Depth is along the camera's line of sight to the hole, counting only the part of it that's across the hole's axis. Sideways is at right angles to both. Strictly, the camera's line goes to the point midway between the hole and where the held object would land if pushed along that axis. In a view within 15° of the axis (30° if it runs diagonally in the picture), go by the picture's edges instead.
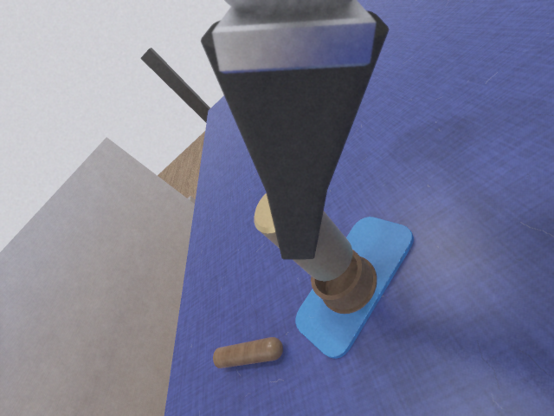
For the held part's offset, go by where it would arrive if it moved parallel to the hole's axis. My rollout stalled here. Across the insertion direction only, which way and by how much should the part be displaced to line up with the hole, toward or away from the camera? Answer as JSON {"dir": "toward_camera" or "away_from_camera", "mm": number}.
{"dir": "away_from_camera", "mm": 6}

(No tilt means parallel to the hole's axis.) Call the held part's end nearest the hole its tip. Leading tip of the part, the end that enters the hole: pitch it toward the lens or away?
Toward the lens

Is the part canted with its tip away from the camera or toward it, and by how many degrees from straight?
Tip away from the camera, 6°
